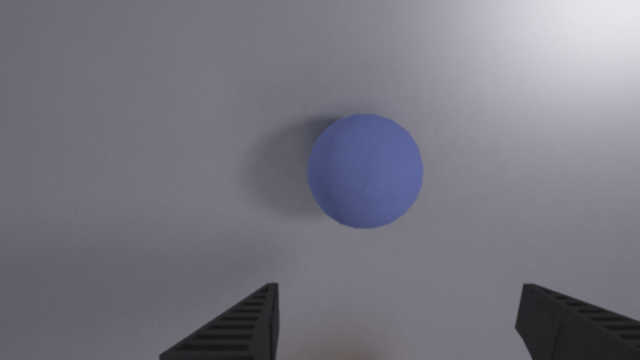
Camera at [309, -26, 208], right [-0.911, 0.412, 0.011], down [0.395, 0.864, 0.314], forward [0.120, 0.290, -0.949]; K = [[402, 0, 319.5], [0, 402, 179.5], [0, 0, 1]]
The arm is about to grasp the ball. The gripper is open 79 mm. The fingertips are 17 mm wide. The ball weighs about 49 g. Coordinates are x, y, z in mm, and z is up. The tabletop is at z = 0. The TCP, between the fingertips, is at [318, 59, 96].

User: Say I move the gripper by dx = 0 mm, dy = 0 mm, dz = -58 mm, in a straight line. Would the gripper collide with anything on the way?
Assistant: No
